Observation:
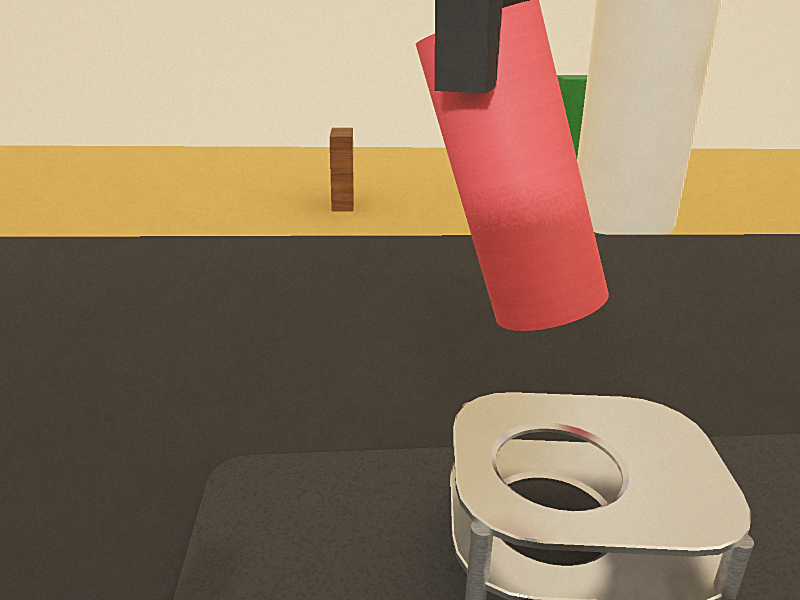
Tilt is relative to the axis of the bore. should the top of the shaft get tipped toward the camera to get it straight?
yes
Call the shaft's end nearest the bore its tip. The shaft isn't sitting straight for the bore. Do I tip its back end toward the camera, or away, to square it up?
Toward
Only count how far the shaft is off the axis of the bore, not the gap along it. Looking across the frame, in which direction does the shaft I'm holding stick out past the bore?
To the left.
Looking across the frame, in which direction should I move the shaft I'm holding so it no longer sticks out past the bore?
To the right.
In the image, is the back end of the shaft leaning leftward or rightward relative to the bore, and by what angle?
Leftward, 20°
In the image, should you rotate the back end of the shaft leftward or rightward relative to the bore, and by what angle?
Rightward, 20°
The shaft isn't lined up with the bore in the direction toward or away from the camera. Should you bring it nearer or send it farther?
Nearer
